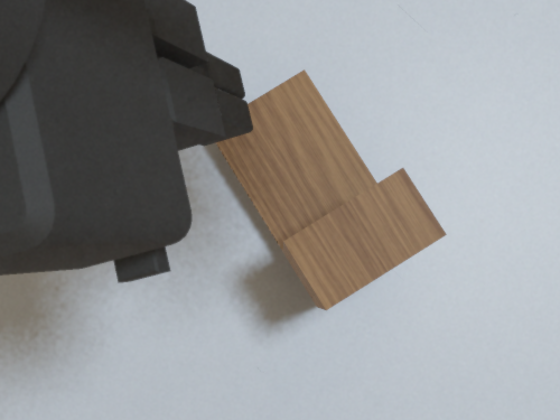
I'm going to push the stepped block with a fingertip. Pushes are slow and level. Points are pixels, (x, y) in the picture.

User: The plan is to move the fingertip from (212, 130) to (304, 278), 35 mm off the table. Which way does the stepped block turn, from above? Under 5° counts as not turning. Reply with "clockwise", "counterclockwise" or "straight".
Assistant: counterclockwise

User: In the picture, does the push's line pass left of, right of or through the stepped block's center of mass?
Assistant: Left of it

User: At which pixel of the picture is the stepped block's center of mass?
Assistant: (335, 217)

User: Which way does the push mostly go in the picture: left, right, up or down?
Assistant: down
